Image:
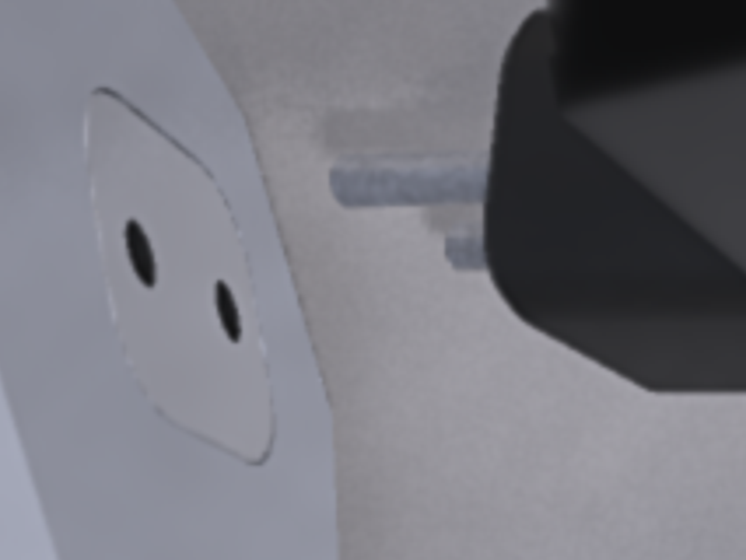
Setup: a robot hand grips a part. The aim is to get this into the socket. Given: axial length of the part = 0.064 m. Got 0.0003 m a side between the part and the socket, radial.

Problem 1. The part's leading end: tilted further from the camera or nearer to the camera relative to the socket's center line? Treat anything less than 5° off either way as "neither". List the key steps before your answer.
If it were straight, the part would be seen about 78° from end-on
It's seen about 60° from end-on
Its back end leans 78 - 60 = 18° nearer to the camera, so its leading end points further from the camera
So: Further
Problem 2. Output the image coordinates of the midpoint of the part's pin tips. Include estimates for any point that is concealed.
x=399, y=215
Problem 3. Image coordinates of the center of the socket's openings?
x=186, y=283
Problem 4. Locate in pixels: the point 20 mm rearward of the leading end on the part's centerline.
x=617, y=210
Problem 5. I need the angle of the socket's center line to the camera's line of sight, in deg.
73°
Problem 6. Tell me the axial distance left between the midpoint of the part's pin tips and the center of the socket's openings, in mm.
18.7 mm
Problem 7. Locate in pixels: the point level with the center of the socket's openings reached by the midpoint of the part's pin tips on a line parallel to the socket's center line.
x=182, y=269
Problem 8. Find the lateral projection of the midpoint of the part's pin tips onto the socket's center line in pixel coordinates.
x=403, y=230
